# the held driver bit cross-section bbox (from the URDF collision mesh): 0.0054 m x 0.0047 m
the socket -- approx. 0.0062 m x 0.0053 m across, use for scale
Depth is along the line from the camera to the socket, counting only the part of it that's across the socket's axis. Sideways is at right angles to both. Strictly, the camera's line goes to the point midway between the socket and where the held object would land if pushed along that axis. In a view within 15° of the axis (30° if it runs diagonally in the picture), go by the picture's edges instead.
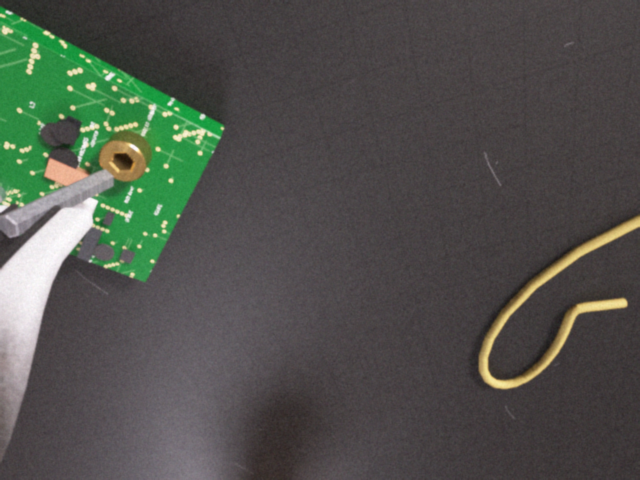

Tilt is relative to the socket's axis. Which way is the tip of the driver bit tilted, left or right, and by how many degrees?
Right, 18 degrees
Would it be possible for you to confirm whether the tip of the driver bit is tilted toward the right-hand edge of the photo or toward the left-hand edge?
It is tilted toward the right-hand edge.
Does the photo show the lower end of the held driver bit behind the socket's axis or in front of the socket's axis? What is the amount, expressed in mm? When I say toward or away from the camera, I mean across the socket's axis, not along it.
Behind, 3 mm
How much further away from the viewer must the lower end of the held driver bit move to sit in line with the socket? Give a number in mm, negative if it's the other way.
-3
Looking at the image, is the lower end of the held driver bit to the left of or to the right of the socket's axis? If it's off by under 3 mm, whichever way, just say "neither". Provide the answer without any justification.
neither
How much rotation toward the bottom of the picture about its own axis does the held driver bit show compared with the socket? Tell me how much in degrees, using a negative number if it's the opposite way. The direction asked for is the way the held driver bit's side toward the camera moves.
-20
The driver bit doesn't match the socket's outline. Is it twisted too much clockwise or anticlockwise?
anticlockwise
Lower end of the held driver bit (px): (106, 178)
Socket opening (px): (122, 162)
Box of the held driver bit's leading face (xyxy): [98, 169, 114, 187]
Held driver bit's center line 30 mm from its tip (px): (14, 223)
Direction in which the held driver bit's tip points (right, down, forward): [0.23, -0.44, 0.87]
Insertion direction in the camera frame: [-0.05, -0.59, 0.81]
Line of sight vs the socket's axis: 33°
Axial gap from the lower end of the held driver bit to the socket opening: 6 mm
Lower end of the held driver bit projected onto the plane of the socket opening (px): (114, 167)
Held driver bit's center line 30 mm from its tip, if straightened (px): (60, 244)
